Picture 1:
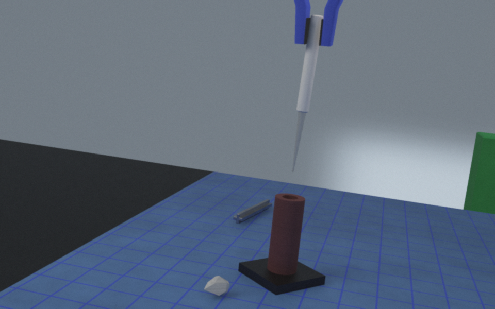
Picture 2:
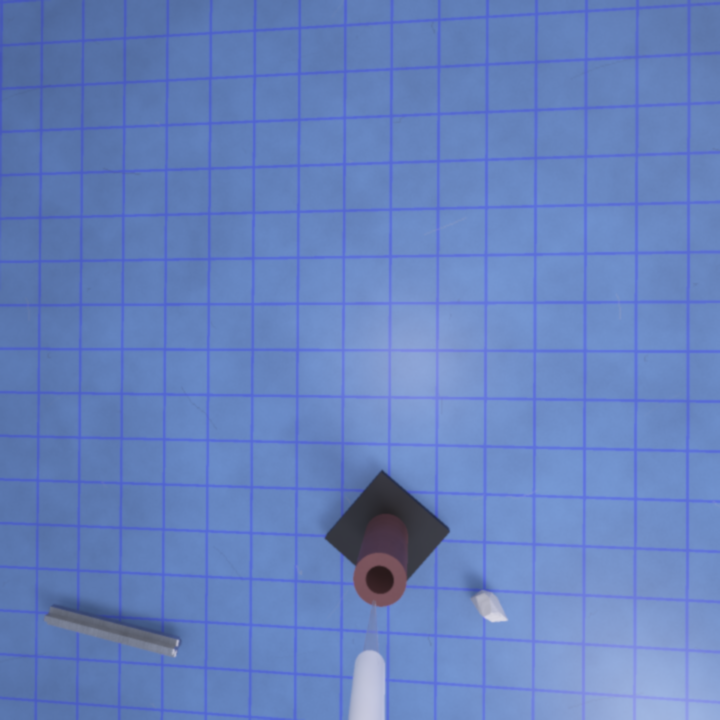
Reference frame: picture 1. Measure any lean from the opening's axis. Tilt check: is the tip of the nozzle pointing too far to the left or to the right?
left
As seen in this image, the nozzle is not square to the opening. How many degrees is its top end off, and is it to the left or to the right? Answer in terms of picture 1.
2 degrees, to the right
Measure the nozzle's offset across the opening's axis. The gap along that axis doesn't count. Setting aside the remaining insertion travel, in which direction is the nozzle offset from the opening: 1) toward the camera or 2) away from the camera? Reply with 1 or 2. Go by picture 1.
2
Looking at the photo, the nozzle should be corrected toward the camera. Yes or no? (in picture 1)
Yes
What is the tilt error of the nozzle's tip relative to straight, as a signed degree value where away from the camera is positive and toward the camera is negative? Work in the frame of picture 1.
+3°
